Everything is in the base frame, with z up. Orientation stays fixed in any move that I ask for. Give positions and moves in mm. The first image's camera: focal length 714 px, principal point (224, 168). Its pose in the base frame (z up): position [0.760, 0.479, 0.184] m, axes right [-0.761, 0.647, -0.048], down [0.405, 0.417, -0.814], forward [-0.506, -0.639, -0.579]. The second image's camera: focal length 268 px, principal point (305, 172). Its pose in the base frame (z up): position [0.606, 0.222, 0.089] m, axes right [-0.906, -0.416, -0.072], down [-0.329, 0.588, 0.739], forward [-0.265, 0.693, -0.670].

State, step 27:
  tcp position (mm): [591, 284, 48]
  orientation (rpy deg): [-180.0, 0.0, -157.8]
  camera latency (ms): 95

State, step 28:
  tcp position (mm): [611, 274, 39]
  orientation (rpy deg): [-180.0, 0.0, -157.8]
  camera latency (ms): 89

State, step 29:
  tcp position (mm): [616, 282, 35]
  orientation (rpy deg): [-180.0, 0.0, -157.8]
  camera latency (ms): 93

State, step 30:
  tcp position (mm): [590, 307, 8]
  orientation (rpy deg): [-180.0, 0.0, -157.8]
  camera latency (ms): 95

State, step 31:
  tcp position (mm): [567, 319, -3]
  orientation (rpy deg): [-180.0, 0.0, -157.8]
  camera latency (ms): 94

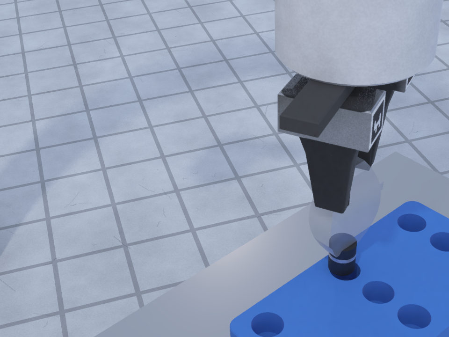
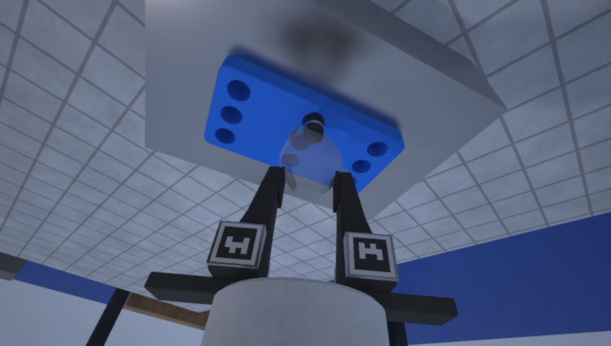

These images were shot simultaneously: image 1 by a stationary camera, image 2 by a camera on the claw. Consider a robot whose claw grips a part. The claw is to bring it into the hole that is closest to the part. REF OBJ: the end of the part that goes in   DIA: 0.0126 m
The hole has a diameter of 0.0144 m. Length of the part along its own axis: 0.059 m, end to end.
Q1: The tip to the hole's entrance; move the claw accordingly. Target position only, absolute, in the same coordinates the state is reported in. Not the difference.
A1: [567, 321, -3]

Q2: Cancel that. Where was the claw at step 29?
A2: [616, 282, 35]

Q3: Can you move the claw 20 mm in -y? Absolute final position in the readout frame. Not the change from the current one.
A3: [567, 299, -3]
